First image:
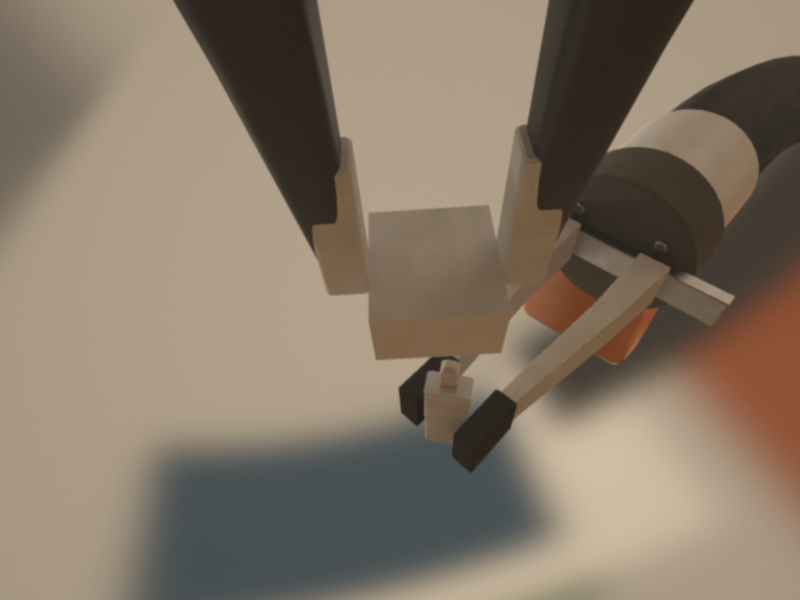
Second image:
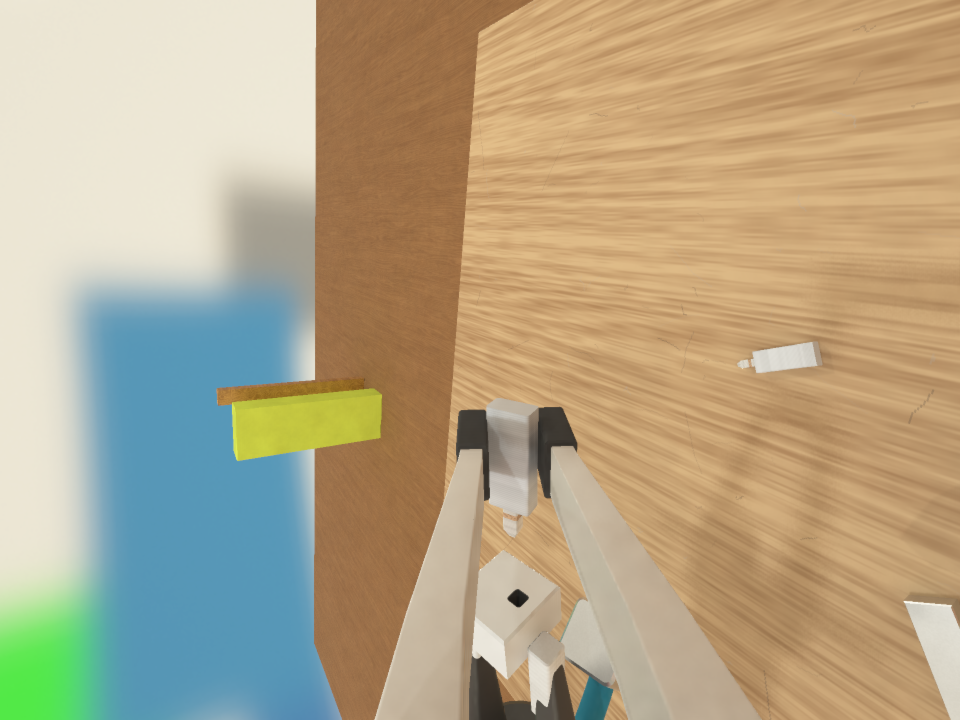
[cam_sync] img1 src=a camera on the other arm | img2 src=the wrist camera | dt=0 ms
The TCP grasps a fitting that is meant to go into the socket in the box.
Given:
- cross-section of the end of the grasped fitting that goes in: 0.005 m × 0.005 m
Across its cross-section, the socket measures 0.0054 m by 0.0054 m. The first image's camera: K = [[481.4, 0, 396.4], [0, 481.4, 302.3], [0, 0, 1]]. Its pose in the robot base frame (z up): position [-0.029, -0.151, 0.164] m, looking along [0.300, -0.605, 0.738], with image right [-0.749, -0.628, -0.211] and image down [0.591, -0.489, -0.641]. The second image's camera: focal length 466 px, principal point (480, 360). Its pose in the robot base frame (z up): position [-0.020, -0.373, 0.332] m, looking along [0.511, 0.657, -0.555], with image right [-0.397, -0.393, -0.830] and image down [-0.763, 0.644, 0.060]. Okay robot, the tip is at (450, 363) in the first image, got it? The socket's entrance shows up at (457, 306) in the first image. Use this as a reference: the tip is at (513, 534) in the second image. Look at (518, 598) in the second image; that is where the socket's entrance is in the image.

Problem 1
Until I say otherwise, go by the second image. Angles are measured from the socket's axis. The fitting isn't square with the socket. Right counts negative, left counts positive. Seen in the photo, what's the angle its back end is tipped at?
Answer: -3°

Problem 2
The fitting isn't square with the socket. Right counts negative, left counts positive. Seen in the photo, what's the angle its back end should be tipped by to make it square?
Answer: 3°

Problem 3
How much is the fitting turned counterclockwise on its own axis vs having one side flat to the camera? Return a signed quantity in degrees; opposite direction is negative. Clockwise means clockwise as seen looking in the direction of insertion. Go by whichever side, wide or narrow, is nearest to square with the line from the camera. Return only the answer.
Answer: -28

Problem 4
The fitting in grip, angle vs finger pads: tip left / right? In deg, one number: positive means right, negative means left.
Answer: 0

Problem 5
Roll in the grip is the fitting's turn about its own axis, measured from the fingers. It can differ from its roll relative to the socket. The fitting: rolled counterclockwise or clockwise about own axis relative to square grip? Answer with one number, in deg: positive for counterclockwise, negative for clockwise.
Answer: -32

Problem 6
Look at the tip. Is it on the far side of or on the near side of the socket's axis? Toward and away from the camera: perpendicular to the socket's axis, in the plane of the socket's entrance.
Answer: far side

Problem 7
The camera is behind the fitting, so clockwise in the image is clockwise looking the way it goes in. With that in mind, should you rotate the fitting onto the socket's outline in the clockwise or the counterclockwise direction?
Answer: Rotate it in the clockwise direction.

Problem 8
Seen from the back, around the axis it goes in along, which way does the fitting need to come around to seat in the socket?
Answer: Clockwise

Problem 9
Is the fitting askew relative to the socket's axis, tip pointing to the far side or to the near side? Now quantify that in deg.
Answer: 3 deg to the near side

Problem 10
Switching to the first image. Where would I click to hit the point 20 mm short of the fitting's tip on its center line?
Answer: (448, 399)

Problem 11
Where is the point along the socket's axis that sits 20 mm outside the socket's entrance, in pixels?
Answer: (453, 349)

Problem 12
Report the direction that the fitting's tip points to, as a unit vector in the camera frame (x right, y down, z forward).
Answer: [-0.05, -0.63, -0.77]

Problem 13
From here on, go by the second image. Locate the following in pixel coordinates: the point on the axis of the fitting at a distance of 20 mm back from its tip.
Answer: (512, 479)

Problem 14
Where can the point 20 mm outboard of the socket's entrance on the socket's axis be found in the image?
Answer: (514, 552)

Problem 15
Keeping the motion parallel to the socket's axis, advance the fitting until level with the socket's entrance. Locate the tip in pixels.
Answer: (517, 595)

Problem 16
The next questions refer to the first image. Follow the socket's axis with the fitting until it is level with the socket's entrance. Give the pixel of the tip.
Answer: (454, 309)
